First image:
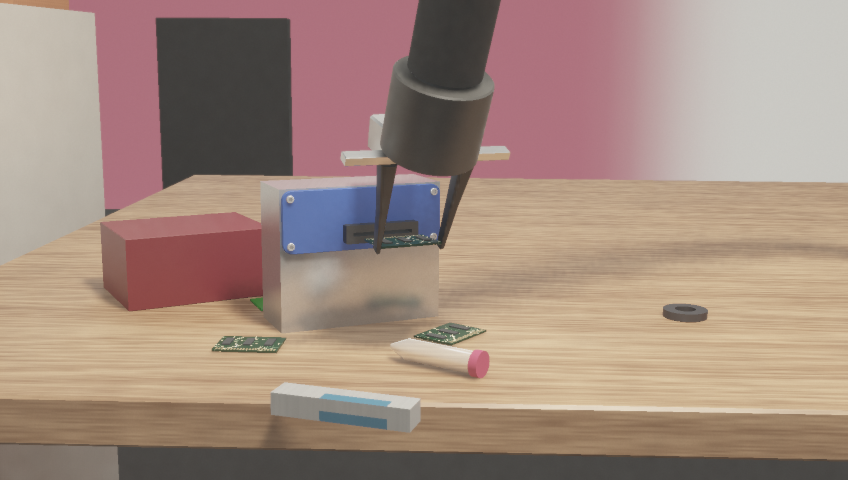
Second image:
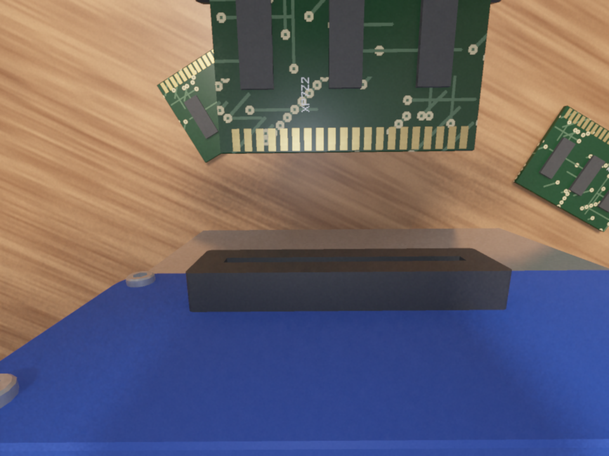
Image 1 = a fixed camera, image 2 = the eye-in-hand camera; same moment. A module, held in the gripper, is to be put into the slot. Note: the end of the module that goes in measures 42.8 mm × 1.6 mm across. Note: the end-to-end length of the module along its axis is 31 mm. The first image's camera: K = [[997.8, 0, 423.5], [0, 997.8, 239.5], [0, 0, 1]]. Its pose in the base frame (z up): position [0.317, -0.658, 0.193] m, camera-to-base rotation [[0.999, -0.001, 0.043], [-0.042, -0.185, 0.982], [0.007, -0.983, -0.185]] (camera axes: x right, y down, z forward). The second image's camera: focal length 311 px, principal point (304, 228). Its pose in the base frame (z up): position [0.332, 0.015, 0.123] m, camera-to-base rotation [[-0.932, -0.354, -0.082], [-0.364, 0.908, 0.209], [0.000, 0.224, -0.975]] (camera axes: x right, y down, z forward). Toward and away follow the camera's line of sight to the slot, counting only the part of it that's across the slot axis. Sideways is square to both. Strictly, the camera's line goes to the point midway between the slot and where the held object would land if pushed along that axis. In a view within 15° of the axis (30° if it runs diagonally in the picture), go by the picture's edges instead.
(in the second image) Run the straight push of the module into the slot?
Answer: Yes. It's lined up and straight, so guide it straight in.
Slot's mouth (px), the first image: (383, 232)
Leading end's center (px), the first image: (393, 237)
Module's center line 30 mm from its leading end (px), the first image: (411, 245)
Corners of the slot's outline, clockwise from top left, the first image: (353, 232), (411, 228), (411, 232), (353, 236)
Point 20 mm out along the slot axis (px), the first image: (394, 237)
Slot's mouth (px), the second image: (344, 259)
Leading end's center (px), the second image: (346, 152)
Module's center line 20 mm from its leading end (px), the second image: (349, 21)
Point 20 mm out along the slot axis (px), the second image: (346, 147)
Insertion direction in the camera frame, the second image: [0.01, 0.97, 0.22]
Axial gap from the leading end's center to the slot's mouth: 19.1 mm
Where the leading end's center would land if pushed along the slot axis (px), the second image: (344, 258)
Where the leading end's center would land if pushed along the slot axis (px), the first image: (383, 233)
